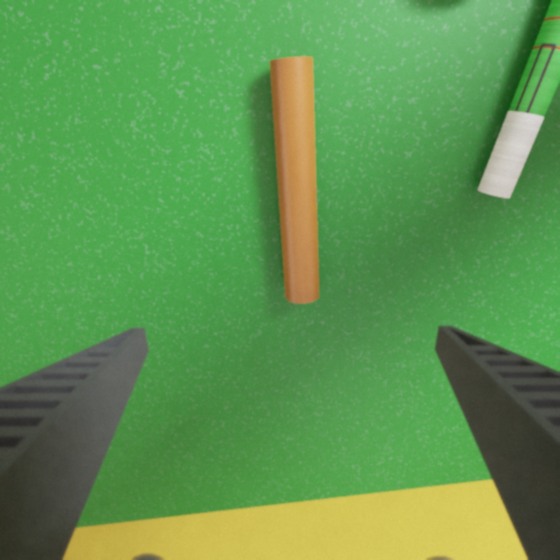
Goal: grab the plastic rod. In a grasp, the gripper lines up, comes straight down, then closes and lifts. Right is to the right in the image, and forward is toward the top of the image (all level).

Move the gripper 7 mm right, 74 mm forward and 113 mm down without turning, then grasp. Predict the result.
It's held firmly, and lifts cleanly.
